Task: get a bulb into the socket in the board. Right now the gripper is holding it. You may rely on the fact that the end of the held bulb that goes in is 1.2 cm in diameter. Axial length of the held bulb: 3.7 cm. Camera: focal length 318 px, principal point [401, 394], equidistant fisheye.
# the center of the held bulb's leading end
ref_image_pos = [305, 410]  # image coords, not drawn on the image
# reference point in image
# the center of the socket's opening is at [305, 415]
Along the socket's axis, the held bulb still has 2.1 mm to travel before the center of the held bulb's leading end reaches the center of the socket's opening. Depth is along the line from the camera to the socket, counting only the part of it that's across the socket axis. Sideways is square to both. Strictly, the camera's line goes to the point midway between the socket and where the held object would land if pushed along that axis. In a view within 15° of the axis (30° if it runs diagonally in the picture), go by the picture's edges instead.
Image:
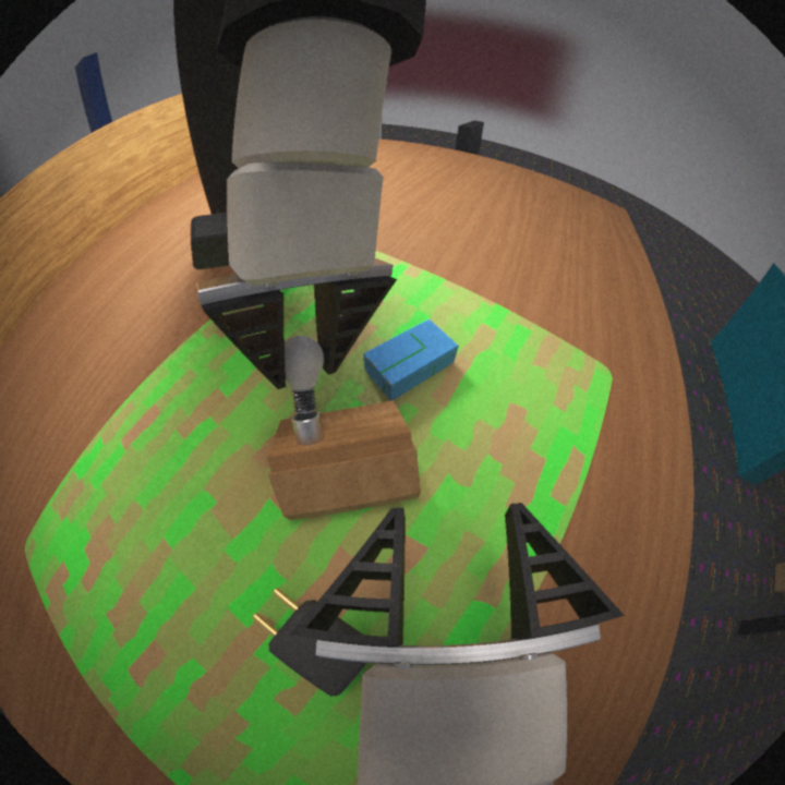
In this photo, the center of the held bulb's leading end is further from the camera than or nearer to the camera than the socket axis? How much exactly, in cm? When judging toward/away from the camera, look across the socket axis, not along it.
further, 0.10 cm
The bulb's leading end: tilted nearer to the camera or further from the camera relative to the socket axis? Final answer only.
nearer
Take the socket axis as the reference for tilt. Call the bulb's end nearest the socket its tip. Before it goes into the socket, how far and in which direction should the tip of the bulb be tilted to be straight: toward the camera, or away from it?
6° away from the camera
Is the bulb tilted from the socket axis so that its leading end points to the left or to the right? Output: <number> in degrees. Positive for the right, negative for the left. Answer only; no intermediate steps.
-6
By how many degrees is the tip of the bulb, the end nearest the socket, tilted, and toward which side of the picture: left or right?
6° to the left
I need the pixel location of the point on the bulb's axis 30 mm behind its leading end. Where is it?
[299, 351]
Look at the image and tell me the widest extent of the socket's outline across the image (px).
24 px
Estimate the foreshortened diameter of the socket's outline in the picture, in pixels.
8 px
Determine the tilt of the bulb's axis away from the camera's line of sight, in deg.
77°
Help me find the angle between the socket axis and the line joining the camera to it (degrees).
70°
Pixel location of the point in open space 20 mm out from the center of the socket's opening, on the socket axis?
[297, 377]
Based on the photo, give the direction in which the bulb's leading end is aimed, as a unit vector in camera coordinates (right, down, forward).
[0.04, 0.98, 0.20]
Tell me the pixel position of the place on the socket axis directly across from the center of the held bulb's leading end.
[304, 411]
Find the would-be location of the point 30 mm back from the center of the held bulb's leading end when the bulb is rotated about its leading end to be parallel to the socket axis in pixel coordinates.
[293, 352]
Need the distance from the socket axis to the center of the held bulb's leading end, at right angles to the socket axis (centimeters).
0.11 cm
